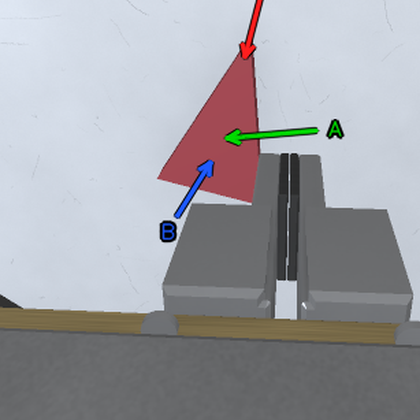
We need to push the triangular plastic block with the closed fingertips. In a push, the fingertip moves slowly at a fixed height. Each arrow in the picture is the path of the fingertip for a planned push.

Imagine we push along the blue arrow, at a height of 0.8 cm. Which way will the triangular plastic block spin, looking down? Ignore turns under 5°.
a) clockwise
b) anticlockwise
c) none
c
